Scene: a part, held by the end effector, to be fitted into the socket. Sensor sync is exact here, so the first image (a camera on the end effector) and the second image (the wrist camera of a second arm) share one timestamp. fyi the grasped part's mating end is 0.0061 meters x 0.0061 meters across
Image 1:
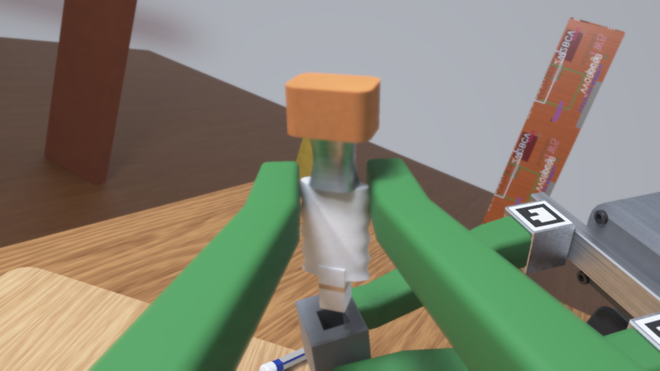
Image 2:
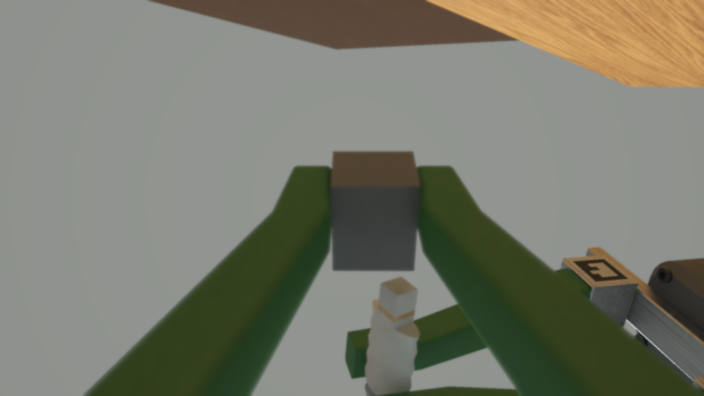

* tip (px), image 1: (335, 302)
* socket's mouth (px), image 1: (332, 317)
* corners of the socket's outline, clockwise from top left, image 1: (316, 311), (341, 304), (350, 322), (323, 330)
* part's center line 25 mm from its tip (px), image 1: (334, 210)
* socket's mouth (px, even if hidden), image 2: (379, 252)
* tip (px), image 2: (399, 285)
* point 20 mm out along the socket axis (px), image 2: (376, 320)
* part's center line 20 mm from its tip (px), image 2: (390, 355)
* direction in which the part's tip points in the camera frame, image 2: [0.08, -0.90, -0.42]
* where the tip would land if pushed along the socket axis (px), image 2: (401, 252)
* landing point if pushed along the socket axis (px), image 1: (339, 330)

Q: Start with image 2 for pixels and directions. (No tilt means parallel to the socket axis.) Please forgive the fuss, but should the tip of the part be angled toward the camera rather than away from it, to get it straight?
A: Yes

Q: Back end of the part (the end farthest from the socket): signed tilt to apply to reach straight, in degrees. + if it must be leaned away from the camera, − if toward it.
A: 6.9°

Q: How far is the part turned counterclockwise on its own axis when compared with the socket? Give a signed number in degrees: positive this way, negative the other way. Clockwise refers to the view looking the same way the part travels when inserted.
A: -34.3

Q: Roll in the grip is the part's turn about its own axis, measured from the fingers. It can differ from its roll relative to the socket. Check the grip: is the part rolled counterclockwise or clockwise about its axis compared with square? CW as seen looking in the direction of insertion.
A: clockwise

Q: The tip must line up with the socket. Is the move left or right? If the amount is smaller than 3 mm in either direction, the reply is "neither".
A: left

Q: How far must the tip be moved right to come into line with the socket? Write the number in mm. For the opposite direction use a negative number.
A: -5

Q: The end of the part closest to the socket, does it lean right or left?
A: It leans right.

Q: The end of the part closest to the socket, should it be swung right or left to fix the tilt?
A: It should be swung left.

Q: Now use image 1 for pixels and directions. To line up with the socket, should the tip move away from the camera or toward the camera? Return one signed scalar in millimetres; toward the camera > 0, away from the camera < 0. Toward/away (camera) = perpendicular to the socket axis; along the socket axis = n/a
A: -5

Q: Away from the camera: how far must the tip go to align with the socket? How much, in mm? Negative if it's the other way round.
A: 5

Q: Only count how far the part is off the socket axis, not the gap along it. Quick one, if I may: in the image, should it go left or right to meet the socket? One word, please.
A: left

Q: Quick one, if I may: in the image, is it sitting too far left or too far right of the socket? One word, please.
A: right
